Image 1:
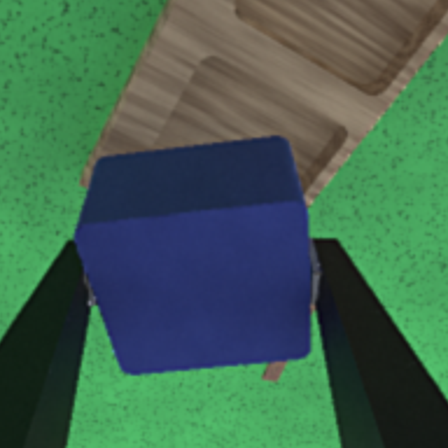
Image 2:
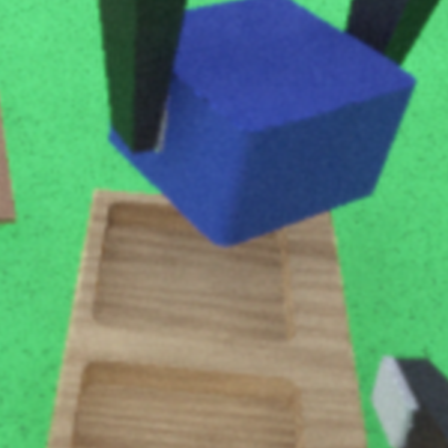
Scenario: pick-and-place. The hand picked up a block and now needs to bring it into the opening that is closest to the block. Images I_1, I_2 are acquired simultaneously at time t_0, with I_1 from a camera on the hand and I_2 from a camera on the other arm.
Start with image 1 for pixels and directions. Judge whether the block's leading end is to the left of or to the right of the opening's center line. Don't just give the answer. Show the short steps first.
Leading end at (202, 225), opening at (237, 162)
Gap along the axis ≈ 26.6 mm
Pushed straight in, it lands at (199, 176)
Its miss has a component of 39.8 px left
Scale that way ≈ 3.08 px/mm
Offset = 39.8 / 3.08 = 12.9 mm
So: left
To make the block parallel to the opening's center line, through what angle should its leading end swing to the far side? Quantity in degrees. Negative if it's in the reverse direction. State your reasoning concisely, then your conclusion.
If it were straight, the block would be seen about 37° from end-on
It's seen about 36° from end-on
Its rear end leans 37 - 36 = 1° to the near side, so its leading end points to the far side
So: -1
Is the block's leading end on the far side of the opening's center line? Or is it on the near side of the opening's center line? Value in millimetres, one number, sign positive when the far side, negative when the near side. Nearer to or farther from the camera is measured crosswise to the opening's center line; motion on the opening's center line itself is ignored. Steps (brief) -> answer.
Image 1: leading end at (202, 225), opening at (237, 162)
Image 2: leading end at (239, 165), opening at (195, 265)
Let g be the gap along the axis, d the offset away from image 1's camera, and s the offset to the right in image 1
s ≈ -12.9 mm
In image 1 it looks 15.9 mm out along the axis: 0.51 g + 0.86 d + 0.06 s = 15.9
In image 2 it looks 27.5 mm out along the axis: 0.76 g + 0.49 d - 0.43 s = 27.5
Solving: g = 26.5 mm, d = 3.7 mm
So: 3.7
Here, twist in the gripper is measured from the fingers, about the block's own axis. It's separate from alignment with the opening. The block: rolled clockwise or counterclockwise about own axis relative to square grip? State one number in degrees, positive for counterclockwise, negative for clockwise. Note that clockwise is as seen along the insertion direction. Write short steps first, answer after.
Across its leading end, its midline runs from (114, 235) to (293, 215)
Square in the fingers, that would run from (112, 225) to (293, 225)
So it's rolled about 8° counterclockwise
So: 8
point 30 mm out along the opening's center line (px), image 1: (247, 216)
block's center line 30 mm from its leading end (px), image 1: (203, 297)
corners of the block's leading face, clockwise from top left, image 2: (102, 137), (253, 97), (380, 193), (219, 252)
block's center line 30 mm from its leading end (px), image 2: (264, 55)
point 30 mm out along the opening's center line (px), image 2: (208, 175)
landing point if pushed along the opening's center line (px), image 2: (224, 243)
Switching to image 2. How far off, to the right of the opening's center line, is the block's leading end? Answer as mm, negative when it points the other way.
7.1
